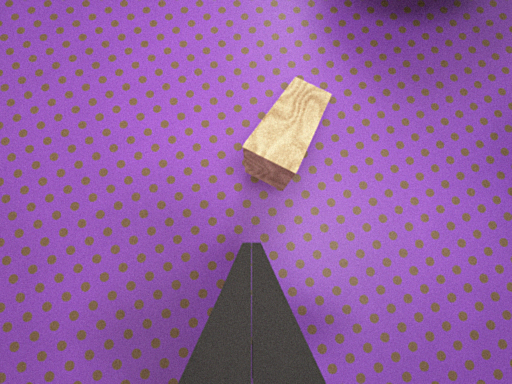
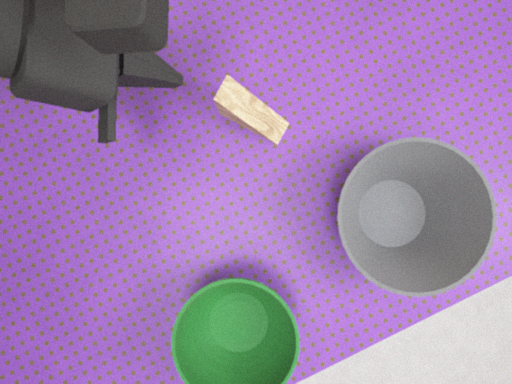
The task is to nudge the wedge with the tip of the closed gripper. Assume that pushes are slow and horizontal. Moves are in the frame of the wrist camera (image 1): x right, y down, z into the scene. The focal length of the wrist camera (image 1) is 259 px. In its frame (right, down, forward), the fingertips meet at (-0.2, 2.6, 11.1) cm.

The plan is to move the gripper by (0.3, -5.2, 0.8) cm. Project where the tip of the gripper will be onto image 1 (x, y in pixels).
(258, 135)

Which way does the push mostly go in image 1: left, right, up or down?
up

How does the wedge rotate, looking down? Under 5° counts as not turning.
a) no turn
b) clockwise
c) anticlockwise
b

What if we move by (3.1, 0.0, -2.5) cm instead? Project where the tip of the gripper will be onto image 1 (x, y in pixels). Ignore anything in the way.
(343, 270)

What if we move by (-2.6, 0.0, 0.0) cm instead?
(191, 252)

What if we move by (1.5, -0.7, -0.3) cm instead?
(288, 238)

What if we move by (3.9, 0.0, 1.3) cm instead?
(334, 246)

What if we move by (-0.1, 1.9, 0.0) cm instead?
(248, 297)

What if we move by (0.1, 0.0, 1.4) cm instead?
(253, 245)
